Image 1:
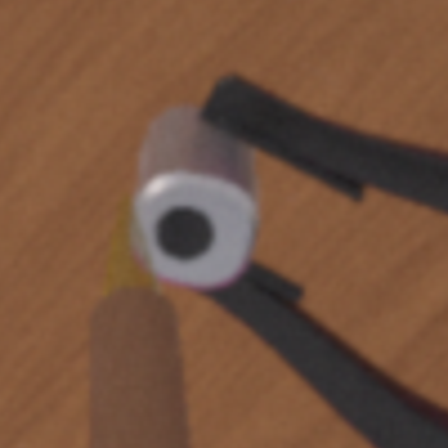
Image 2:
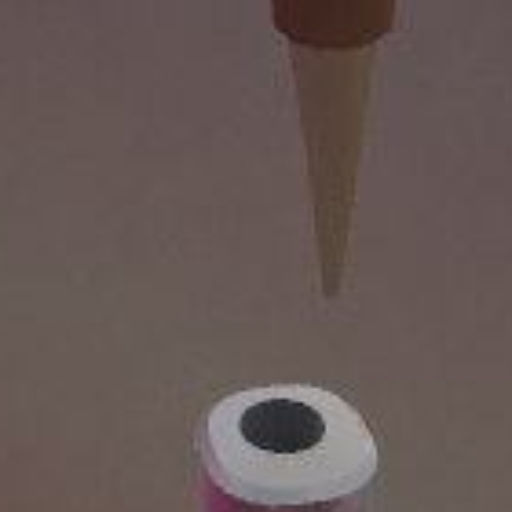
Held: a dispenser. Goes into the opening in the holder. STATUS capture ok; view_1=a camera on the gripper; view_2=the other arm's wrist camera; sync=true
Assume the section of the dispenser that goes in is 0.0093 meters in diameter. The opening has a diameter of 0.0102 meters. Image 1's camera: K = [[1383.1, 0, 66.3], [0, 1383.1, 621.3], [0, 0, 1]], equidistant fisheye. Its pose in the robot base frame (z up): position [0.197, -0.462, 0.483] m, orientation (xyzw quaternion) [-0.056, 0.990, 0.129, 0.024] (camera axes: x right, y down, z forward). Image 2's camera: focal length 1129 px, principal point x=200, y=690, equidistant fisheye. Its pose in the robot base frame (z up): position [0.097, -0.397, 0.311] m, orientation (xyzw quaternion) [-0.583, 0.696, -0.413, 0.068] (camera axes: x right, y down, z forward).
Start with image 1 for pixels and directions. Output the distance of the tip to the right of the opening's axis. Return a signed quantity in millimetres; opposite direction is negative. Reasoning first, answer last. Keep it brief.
Tip at x=126, y=197, opening at x=184, y=233
Gap along the axis ≈ 10.6 mm
Pushed straight in, it lands at x=130, y=173
Its miss has a component of 60.2 px to the left
Scale that way ≈ 6.1 px/mm
Offset = 60.2 / 6.1 = 9.9 mm
Final answer: -9.9

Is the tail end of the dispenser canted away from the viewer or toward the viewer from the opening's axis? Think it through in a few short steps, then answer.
Tip at x=126, y=197
50 mm back along its center line: x=137, y=379
If it were straight, that would be at x=101, y=345
The difference has a component of 30.5 px away from the viewer
At about 6.92 px/mm, that's 30.5 / 6.92 = 4.4 mm
Its tail end leans asin(4.4 / 50) = 5° that way, so its tip points toward the viewer
Final answer: away

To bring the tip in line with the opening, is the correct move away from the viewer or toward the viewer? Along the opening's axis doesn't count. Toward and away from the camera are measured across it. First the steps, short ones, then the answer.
Image 1: tip at x=126, y=197, opening at x=184, y=233
Image 2: tip at x=330, y=293, opening at x=282, y=425
Let g be the gap along the axis, d the offset away from image 1's camera, and s the offset to the right in image 1
s ≈ -9.9 mm
In image 1 it looks -5.1 mm out along the axis: 0.4 g + 0.92 d + 0.05 s = -5.1
In image 2 it looks 16.3 mm out along the axis: 0.77 g - 0.24 d - 0.59 s = 16.3
Solving: g = 10.6 mm, d = -9.6 mm
Final answer: away

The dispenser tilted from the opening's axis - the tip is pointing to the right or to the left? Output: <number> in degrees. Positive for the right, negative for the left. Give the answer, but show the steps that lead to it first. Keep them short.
Tip at x=126, y=197
50 mm back along its center line: x=137, y=379
If it were straight, that would be at x=101, y=345
The difference has a component of 39.3 px to the right
At about 7.96 px/mm, that's 39.3 / 7.96 = 4.9 mm
Its tail end leans asin(4.9 / 50) = 6° that way, so its tip points to the left
Final answer: -6
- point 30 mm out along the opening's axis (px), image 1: x=178, y=313
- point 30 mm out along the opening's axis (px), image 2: x=291, y=200
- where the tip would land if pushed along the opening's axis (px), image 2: x=326, y=363

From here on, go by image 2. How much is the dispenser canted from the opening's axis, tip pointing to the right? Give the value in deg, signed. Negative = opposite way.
2
